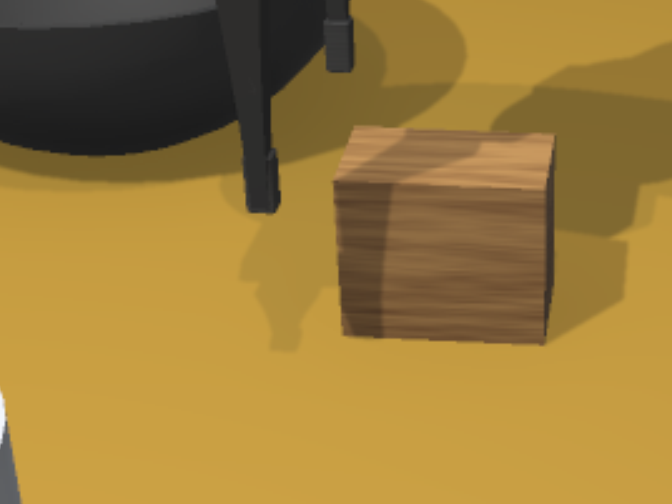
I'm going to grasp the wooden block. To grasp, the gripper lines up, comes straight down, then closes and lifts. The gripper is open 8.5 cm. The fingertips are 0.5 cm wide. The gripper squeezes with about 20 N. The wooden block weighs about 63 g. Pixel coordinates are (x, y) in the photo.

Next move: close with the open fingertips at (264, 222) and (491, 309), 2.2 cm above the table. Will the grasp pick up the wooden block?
No.
